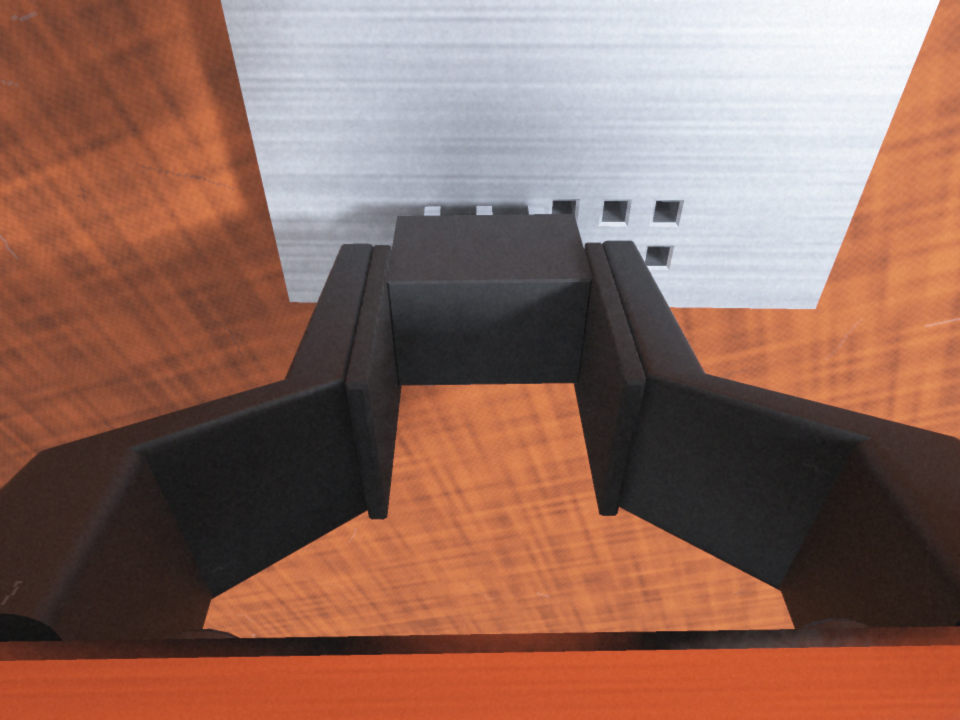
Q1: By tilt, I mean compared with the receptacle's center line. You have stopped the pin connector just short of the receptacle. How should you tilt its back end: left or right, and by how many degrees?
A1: Left, 3°
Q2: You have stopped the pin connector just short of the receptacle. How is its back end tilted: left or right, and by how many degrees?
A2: Right, 3°
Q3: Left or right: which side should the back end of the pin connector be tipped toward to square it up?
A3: Left
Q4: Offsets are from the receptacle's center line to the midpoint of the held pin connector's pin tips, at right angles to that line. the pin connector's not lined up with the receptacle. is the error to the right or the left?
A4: to the left
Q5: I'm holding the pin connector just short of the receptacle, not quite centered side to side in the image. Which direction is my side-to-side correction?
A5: Rightward.
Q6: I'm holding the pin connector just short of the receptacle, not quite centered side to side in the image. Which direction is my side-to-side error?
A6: Leftward.
